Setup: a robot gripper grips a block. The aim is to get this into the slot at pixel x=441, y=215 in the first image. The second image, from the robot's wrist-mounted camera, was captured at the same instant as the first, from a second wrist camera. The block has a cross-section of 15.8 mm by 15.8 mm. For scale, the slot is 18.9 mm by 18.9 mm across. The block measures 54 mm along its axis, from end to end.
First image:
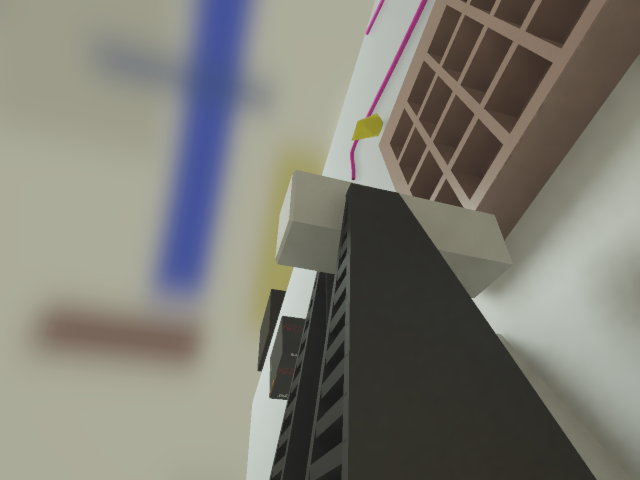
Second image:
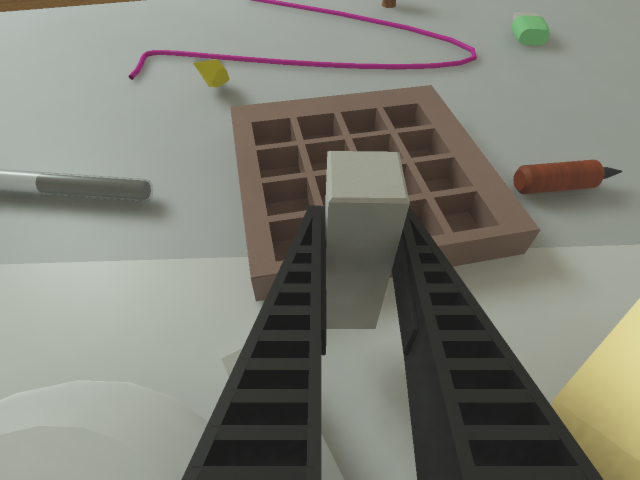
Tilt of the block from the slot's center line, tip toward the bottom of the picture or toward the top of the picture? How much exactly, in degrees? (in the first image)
1° down
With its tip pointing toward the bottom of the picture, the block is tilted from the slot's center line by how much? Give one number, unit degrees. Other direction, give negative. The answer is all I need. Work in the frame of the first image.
1
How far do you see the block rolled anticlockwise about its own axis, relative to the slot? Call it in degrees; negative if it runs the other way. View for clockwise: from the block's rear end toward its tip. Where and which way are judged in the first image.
-12
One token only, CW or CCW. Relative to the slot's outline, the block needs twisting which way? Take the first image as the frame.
CCW
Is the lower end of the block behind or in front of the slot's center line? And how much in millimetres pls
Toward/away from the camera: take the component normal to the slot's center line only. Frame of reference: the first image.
33.6 mm in front
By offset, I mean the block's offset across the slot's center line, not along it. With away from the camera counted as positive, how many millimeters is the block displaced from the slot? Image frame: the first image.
-33.6 mm
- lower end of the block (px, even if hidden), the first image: (486, 257)
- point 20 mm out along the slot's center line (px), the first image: (388, 204)
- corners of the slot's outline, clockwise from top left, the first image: (446, 178), (464, 209), (437, 253), (423, 220)
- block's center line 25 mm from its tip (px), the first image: (398, 239)
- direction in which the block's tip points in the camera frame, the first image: [0.96, 0.18, 0.21]
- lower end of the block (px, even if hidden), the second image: (347, 306)
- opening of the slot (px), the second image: (297, 237)
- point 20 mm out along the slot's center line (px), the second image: (295, 198)
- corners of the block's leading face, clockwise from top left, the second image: (324, 287), (368, 287), (372, 328), (324, 327)
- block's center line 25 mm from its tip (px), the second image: (354, 258)
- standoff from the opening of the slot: 3.0 mm
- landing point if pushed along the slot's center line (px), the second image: (347, 311)
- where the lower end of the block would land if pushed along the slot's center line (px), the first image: (496, 259)
